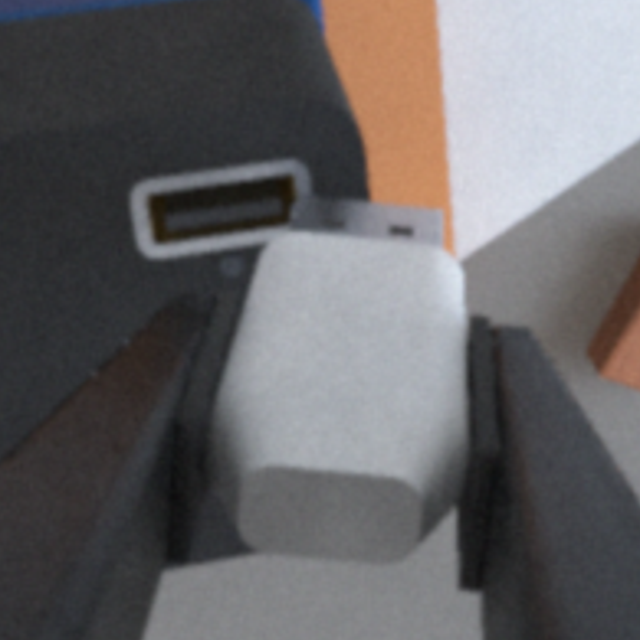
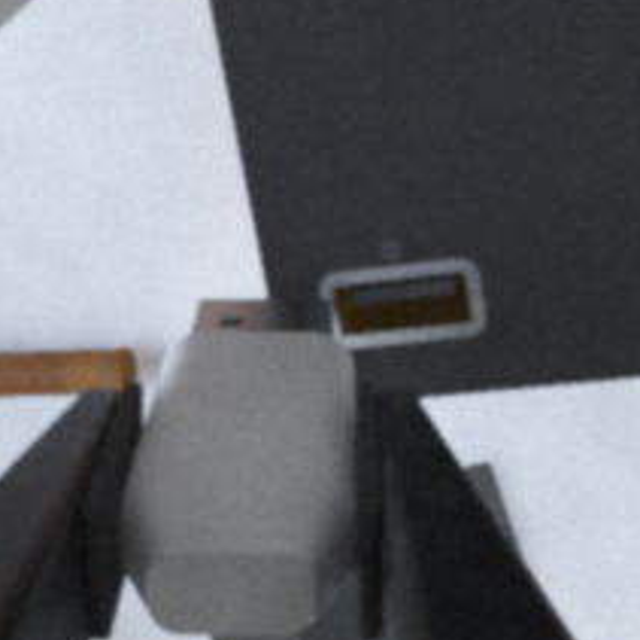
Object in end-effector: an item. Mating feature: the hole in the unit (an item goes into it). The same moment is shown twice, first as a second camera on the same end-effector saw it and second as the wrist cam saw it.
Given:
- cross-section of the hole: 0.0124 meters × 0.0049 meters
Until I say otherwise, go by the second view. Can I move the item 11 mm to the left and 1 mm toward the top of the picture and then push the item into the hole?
No. That move goes the wrong way. Swing the item's rear end 12 deg to the left and 3 deg toward the top of the picture, pivoting on its tip. Turn it 11 deg anticlockwise, as seen from its rear end. Shift the item 11 mm to the right and 1 mm toward the top of the picture. Then push it straight in.
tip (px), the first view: (367, 226)
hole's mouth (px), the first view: (223, 209)
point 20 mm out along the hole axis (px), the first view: (239, 330)
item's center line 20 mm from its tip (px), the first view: (353, 336)
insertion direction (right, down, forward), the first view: [-0.20, -0.34, 0.92]
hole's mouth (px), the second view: (401, 304)
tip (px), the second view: (266, 320)
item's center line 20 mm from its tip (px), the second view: (253, 425)
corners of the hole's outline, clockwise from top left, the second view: (331, 286), (464, 270), (473, 322), (340, 336)
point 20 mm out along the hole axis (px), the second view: (361, 389)
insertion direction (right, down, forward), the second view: [0.20, -0.22, 0.95]
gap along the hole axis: 5 mm
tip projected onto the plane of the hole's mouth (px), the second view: (279, 304)
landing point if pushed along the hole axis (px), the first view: (359, 203)
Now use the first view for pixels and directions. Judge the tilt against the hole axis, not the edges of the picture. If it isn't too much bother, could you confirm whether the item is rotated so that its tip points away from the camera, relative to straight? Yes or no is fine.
Yes
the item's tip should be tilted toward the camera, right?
yes
